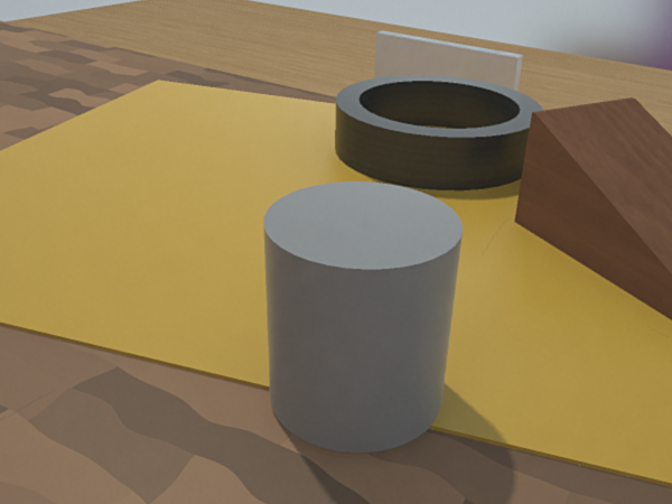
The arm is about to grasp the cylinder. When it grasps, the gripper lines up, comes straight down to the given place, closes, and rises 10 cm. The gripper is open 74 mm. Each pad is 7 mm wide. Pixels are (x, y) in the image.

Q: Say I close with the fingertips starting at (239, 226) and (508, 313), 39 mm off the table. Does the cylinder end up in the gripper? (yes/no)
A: yes
